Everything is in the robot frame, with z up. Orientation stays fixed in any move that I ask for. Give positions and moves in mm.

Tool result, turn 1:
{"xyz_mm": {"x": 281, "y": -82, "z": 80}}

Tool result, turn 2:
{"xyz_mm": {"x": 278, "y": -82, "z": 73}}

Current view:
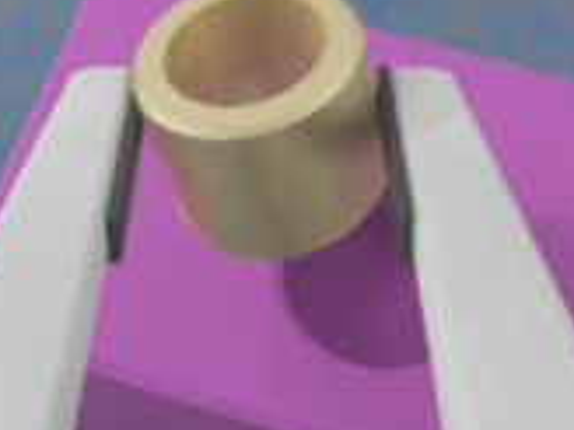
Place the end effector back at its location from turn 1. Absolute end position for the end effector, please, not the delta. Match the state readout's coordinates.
{"x": 281, "y": -82, "z": 80}

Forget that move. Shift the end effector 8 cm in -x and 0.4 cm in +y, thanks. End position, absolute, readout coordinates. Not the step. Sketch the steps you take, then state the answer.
Now at {"x": 278, "y": -82, "z": 73}
Move by {"x": -80, "y": 4, "z": 0}
x: 278 - 80 = 198
y: -82 + 4 = -78
z: 73 + 0 = 73
Answer: {"x": 198, "y": -78, "z": 73}
